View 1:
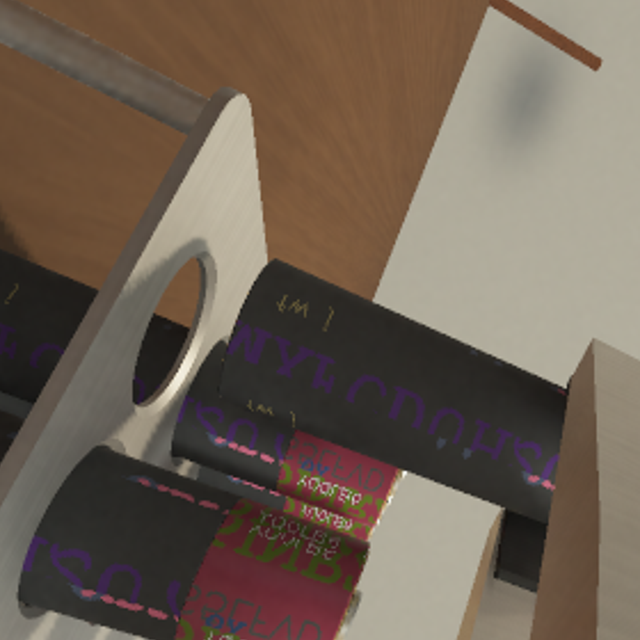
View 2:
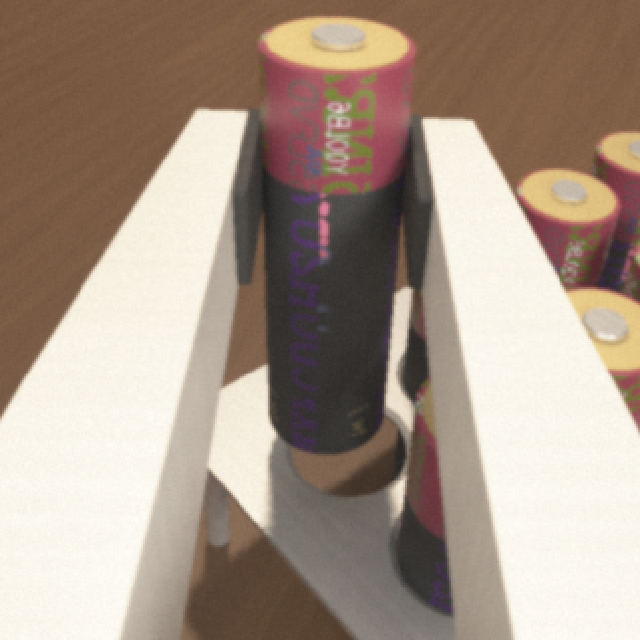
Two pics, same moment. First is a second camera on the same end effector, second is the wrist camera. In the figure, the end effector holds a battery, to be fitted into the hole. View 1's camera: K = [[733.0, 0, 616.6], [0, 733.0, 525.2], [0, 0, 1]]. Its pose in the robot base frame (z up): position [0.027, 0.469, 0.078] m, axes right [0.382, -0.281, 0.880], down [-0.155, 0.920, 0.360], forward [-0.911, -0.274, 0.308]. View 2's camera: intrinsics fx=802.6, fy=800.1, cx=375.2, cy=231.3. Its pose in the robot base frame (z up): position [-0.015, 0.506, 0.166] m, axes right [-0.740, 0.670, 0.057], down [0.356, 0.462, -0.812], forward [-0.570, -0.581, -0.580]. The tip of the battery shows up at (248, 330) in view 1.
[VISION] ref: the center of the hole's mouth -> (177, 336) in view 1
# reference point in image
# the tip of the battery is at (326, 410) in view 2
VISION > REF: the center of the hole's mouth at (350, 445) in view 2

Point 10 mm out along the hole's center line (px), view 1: (253, 367)
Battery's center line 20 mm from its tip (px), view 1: (391, 389)
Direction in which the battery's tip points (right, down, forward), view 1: [-0.88, -0.34, -0.33]
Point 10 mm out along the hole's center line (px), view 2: (352, 408)
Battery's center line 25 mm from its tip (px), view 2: (330, 304)
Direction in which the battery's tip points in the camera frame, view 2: [-0.06, 0.83, 0.56]
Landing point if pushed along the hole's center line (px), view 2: (325, 439)
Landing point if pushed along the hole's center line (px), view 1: (186, 303)
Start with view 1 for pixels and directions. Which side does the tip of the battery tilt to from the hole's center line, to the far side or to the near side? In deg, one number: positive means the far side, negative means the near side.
-1.4
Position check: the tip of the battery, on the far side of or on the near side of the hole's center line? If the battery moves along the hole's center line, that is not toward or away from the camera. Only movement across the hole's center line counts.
Near side
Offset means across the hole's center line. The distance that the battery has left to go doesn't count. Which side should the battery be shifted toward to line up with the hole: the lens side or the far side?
the far side
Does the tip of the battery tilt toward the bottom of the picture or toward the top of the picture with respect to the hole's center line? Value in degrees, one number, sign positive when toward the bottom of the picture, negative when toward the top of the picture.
0.9
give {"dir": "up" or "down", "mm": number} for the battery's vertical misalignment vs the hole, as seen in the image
{"dir": "up", "mm": 4.5}
